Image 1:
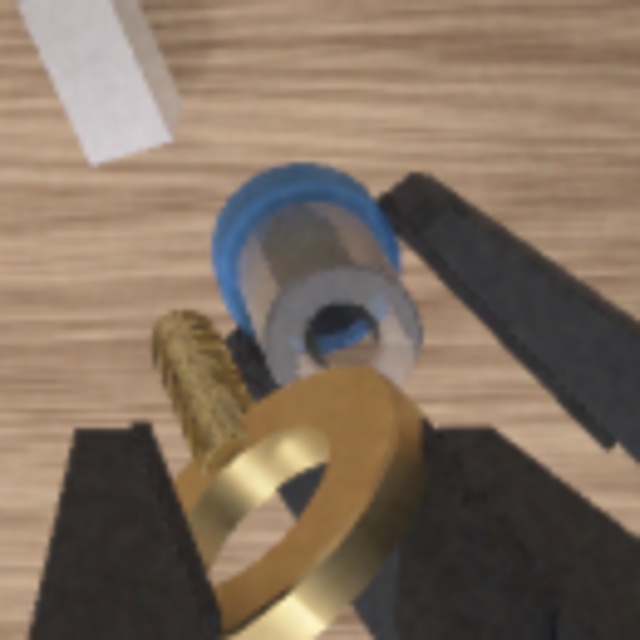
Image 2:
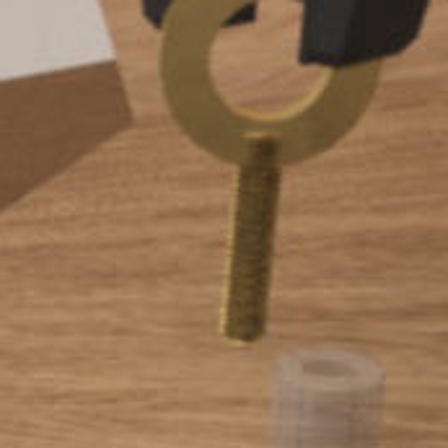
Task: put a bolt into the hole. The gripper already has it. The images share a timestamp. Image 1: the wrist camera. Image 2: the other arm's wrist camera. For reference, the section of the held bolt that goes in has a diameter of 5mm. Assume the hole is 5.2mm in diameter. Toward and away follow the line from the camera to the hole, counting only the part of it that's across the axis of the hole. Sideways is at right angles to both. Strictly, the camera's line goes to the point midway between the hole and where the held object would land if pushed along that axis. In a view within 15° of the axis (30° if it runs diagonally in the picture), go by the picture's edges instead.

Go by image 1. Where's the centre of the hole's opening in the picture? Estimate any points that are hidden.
x=343, y=339
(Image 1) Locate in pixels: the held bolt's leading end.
x=183, y=341
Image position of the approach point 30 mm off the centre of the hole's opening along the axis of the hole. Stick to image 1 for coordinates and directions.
x=421, y=504
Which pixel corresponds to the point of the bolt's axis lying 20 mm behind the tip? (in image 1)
x=235, y=454
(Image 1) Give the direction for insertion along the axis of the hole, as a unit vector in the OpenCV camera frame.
[0.06, -0.24, 0.97]
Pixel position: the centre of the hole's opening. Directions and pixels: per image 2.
x=330, y=366
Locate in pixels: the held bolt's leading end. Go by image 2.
x=241, y=336
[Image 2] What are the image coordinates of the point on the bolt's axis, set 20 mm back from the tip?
x=259, y=155
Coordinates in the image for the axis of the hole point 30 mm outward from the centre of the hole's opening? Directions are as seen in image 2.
x=354, y=64
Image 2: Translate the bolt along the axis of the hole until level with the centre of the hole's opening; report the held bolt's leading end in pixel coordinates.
x=241, y=339
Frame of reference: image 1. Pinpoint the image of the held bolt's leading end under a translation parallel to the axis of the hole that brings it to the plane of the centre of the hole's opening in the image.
x=183, y=339
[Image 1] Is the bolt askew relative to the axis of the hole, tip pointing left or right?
Left
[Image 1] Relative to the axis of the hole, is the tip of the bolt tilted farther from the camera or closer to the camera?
Closer
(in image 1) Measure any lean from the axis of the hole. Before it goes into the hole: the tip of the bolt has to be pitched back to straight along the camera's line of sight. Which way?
Away from the lens
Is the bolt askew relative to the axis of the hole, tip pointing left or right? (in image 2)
Left
